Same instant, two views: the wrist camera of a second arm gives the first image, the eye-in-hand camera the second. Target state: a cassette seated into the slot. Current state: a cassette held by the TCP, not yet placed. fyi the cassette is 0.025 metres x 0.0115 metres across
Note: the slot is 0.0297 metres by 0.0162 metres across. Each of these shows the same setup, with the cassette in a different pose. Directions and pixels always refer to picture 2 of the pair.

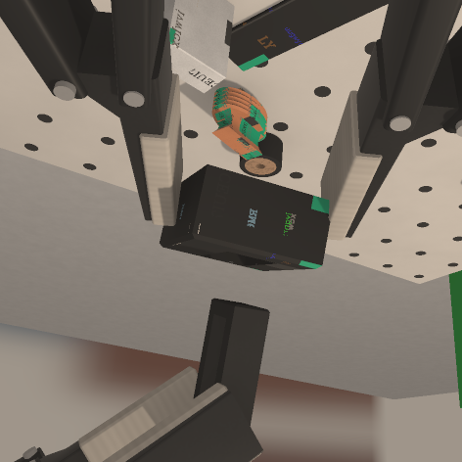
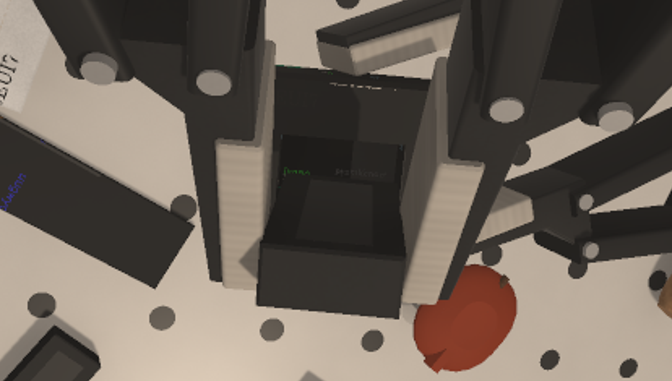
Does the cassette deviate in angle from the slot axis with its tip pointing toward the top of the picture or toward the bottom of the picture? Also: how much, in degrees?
2° up
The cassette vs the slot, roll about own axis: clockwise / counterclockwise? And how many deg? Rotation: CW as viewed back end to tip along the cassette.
0°
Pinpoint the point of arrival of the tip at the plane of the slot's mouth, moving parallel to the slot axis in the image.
(338, 189)
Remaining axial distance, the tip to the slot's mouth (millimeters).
13.6 mm

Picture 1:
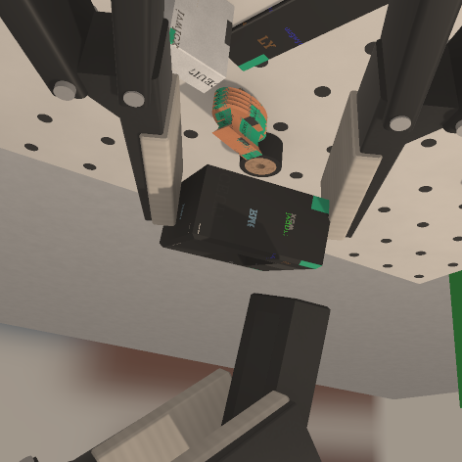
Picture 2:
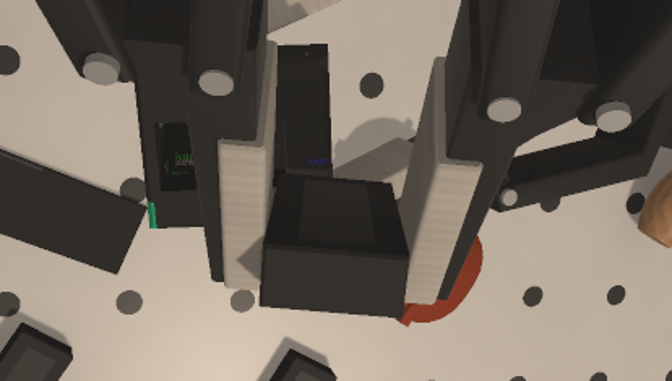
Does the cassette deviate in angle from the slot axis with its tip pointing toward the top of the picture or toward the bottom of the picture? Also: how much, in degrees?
1° down
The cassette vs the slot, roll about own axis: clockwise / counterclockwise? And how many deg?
7° clockwise
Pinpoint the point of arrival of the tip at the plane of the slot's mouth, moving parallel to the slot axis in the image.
(332, 189)
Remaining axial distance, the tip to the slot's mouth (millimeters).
10.4 mm

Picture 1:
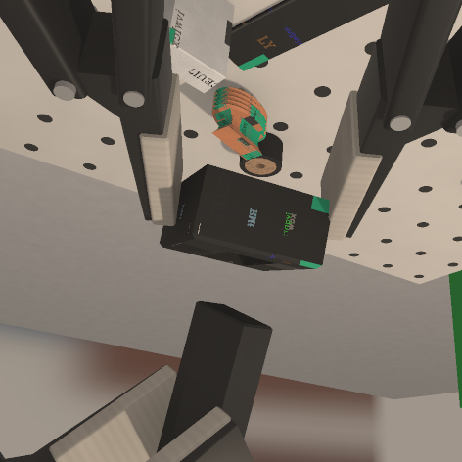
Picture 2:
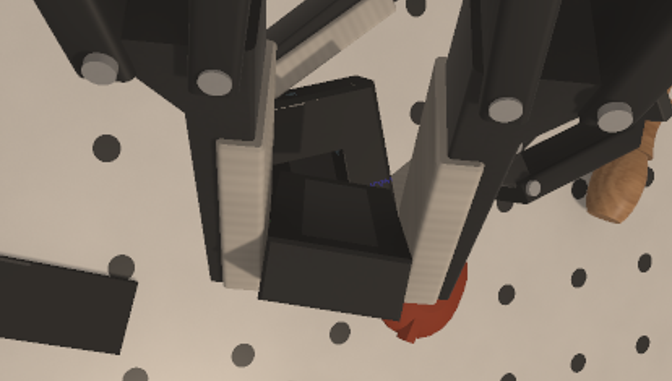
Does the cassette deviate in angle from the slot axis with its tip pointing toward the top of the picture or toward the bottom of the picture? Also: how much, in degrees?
2° up
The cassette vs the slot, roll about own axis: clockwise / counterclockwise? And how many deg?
21° clockwise
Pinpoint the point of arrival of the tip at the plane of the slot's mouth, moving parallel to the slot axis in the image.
(317, 189)
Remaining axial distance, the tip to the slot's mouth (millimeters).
17.2 mm

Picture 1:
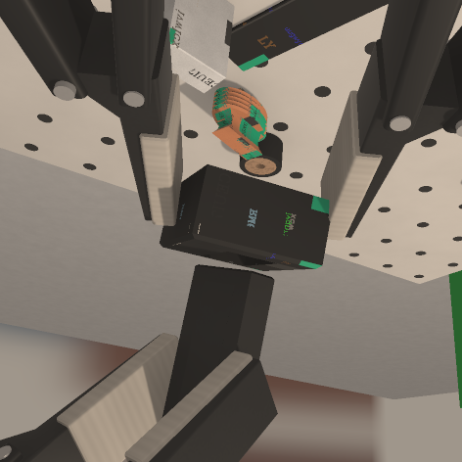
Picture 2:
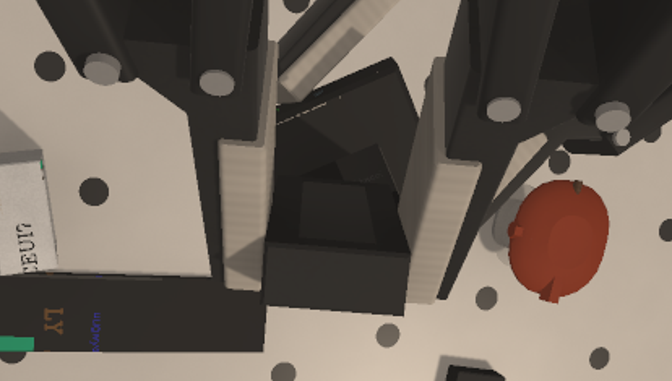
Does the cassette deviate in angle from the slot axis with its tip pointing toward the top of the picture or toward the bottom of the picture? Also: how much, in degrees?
0°
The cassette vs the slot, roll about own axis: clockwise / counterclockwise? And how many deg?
28° clockwise
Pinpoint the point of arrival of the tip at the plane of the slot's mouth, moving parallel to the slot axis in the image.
(331, 199)
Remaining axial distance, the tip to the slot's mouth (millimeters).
3.7 mm

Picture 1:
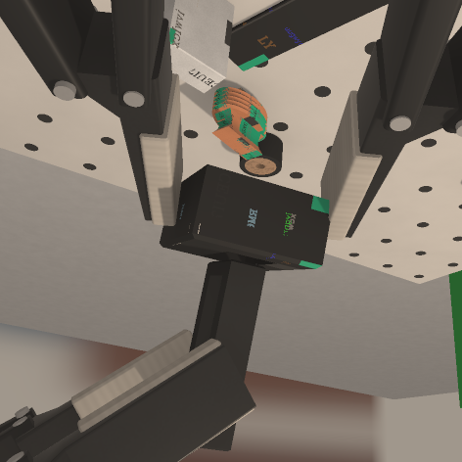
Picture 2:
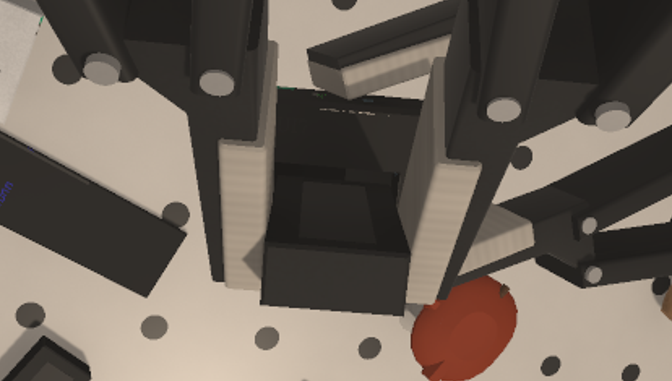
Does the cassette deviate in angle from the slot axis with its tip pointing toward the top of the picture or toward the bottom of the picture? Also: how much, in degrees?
0°
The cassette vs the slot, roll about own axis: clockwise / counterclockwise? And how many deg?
0°
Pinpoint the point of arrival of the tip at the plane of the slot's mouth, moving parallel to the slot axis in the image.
(331, 202)
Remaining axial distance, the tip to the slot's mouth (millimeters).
1.6 mm

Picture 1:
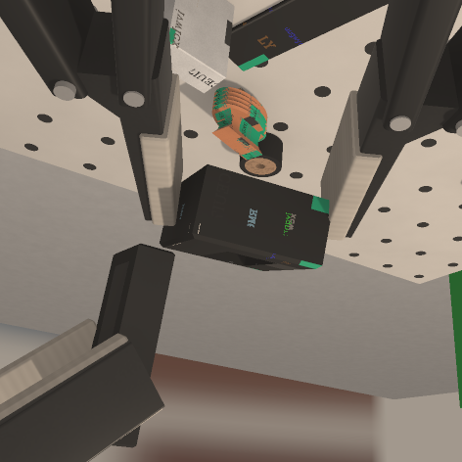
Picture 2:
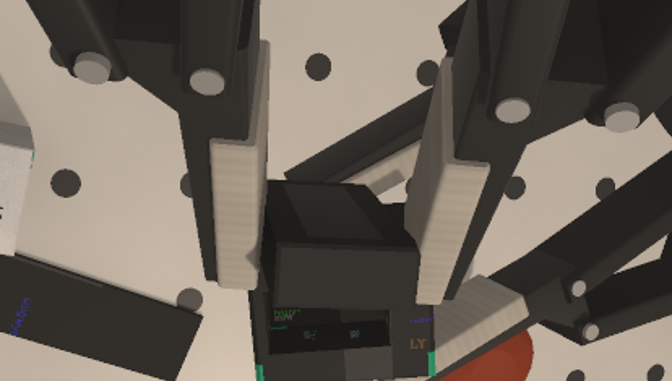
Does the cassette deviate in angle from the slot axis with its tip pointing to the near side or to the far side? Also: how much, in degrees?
0°
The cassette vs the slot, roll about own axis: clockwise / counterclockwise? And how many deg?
8° clockwise
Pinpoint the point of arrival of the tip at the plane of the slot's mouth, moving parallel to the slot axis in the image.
(308, 200)
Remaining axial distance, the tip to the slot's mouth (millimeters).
4.5 mm
